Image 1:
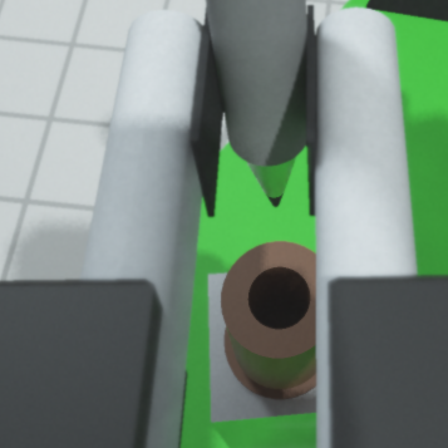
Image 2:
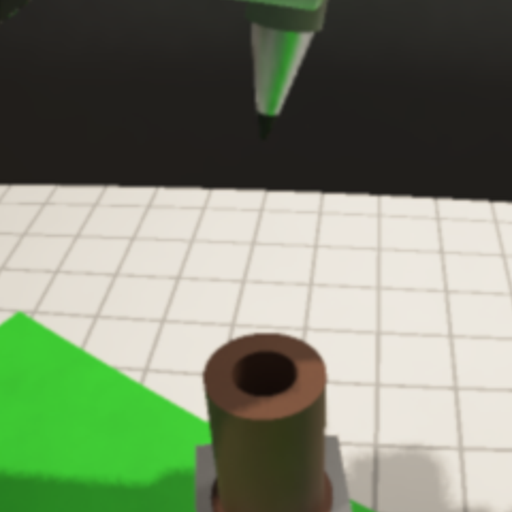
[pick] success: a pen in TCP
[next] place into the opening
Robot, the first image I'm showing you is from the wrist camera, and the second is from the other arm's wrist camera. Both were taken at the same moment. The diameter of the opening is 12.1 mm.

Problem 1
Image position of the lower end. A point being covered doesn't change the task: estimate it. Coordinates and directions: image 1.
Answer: (275,204)
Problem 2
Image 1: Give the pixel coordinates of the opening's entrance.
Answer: (279,297)
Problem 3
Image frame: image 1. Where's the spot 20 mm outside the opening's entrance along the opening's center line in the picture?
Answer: (277,267)
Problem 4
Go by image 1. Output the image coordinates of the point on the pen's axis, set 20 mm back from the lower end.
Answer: (267,121)
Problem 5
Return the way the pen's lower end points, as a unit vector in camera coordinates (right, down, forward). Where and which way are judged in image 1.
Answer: [0.00, 0.64, 0.77]
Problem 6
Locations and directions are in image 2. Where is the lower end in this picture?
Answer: (263,138)
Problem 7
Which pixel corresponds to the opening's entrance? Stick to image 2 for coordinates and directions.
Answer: (264,373)
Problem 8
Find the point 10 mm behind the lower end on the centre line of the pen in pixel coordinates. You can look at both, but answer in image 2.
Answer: (274,73)
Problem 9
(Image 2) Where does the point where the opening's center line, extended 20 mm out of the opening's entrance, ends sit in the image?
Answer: (260,286)
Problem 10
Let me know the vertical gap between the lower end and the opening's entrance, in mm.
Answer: 47 mm
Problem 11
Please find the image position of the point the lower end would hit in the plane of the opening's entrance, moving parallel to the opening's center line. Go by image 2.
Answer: (272,373)
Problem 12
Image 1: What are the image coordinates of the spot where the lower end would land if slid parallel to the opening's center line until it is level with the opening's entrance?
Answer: (279,289)
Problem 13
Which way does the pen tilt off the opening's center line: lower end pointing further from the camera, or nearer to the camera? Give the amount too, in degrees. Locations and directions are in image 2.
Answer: Nearer, 2 deg
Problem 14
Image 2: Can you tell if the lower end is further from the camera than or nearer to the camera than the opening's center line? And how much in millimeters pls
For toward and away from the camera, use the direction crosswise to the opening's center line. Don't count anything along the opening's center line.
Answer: 0 mm
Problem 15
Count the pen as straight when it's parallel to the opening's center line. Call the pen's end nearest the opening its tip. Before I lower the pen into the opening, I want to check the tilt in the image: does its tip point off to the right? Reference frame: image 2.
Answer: No
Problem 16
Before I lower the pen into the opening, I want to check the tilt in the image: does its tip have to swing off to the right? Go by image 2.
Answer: Yes
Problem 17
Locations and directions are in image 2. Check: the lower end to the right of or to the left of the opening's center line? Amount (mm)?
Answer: Right, 1 mm
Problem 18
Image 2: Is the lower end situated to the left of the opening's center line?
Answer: No
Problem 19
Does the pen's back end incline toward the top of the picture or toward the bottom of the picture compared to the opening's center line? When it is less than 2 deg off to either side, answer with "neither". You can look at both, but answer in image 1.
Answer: Up
